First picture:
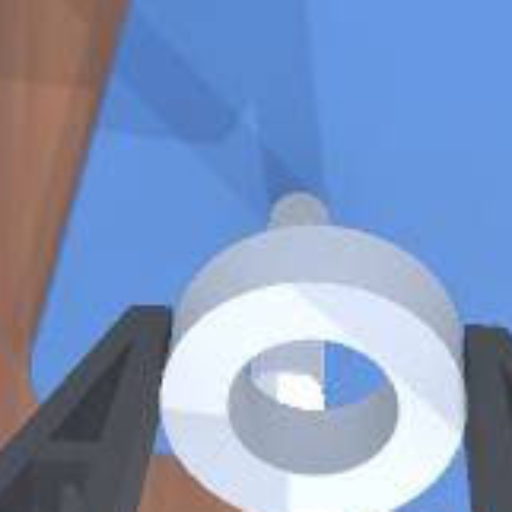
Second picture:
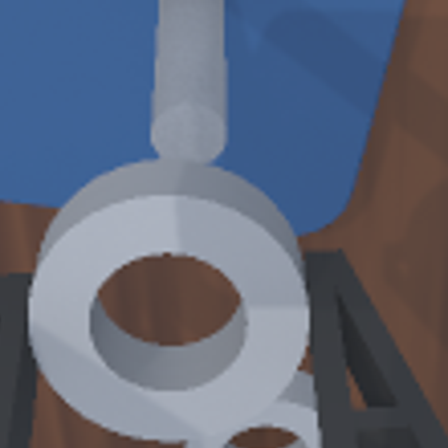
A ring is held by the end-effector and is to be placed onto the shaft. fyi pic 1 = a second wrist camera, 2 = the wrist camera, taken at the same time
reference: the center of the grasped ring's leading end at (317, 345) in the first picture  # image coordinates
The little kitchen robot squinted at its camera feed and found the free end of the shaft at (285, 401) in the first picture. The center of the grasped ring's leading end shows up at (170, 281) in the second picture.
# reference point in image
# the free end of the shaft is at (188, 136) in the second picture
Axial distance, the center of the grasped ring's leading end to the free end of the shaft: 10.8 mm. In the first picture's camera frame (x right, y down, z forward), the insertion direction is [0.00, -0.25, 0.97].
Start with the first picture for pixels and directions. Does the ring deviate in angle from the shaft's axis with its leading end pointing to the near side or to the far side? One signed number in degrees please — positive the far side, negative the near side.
-10.3

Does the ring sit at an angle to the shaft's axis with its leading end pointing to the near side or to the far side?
Near side

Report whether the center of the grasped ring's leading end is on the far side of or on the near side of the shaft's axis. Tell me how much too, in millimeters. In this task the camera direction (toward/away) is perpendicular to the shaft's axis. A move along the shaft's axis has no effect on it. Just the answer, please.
Near side, 13.3 mm
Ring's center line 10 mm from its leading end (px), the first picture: (313, 406)
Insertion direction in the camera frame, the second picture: [-0.01, -0.70, 0.71]

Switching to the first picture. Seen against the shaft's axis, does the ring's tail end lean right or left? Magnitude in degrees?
Left, 0.8°
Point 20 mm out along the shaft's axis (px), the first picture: (277, 499)
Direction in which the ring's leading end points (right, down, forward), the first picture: [0.03, -0.42, 0.91]

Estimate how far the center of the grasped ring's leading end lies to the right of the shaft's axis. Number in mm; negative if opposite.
3.2

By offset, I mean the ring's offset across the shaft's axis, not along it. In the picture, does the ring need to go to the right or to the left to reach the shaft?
It needs to go to the left.
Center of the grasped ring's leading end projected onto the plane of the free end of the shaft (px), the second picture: (171, 228)
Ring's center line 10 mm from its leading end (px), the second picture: (168, 322)
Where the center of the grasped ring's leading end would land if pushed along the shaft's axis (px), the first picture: (319, 300)

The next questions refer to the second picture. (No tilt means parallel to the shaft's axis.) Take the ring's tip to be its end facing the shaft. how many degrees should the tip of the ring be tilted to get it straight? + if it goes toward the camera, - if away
+10.4°
